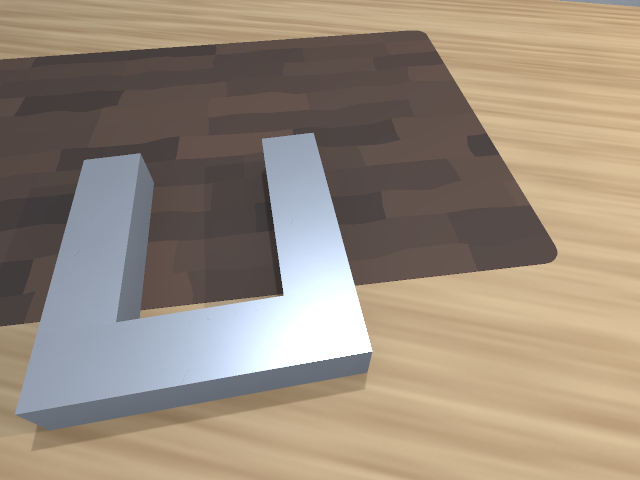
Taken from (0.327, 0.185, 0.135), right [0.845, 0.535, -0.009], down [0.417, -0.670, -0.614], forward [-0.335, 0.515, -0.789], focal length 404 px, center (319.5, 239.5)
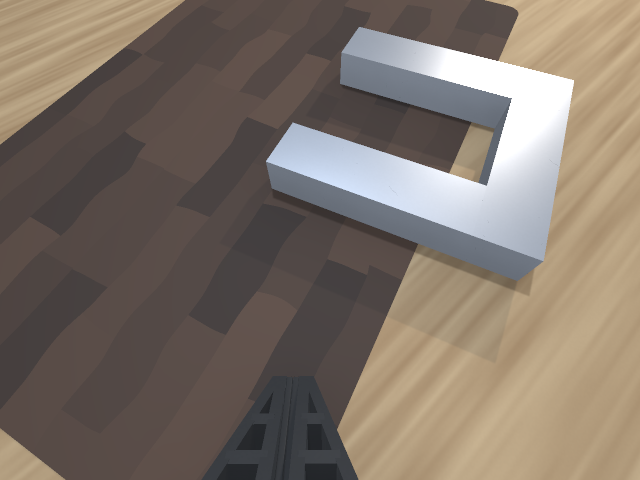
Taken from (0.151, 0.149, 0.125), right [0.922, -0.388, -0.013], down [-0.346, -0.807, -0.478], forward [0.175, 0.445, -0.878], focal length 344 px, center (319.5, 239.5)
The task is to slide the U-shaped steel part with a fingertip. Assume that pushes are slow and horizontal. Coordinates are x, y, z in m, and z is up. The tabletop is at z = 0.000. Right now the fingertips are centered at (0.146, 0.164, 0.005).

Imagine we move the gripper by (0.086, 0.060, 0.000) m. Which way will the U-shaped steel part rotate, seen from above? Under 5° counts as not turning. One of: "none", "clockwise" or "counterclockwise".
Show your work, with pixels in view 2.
The push goes from (293, 383) to (426, 168).
In view 2, it goes mostly up.
The center of mass is at (443, 139). Projected to the push's height, it's at (440, 145).
The push's line passes through the center of mass.
Pushing up, through the center of mass, slides it with almost no turn.
Answer: none
